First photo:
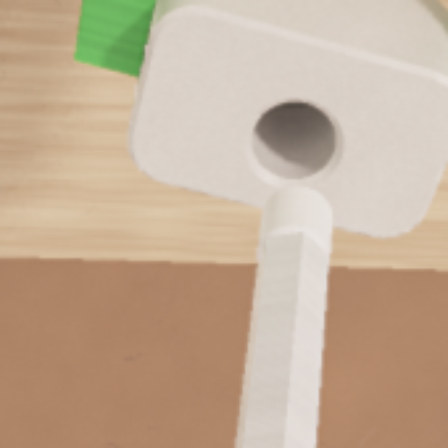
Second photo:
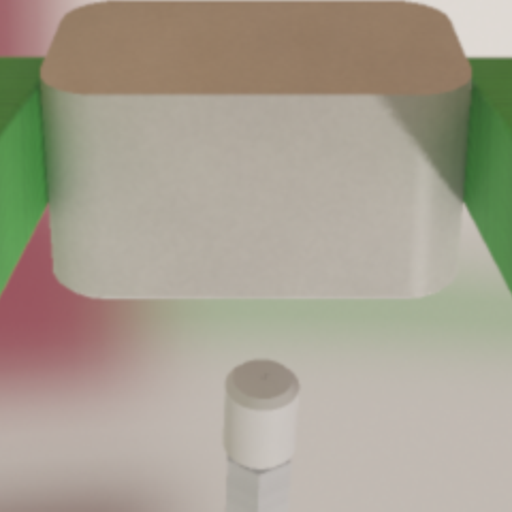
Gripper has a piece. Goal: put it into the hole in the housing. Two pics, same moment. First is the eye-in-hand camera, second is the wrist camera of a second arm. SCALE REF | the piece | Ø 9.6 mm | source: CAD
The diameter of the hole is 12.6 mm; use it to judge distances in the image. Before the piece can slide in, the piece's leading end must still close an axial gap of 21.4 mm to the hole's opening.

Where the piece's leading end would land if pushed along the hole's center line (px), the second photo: (262, 234)
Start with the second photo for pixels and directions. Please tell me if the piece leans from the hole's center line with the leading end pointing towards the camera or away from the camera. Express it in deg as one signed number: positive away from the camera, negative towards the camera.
-1.7
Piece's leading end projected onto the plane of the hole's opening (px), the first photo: (299, 134)
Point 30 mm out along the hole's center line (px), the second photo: (260, 423)
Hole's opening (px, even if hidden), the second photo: (260, 225)
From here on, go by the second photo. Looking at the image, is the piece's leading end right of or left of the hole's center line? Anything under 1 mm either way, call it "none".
none
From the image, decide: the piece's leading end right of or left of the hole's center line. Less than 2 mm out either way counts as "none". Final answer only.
none
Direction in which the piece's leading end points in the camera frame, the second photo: [0.04, -0.92, -0.38]
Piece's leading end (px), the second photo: (262, 378)
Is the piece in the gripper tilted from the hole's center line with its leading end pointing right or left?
Right
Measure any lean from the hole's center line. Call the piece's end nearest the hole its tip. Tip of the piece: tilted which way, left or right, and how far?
2.1° to the right
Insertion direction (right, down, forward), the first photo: [0.04, -0.73, 0.69]
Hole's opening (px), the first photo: (293, 145)
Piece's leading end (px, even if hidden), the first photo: (297, 213)
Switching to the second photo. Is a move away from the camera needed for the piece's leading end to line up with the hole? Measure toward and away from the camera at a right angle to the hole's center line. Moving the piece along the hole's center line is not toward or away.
Yes
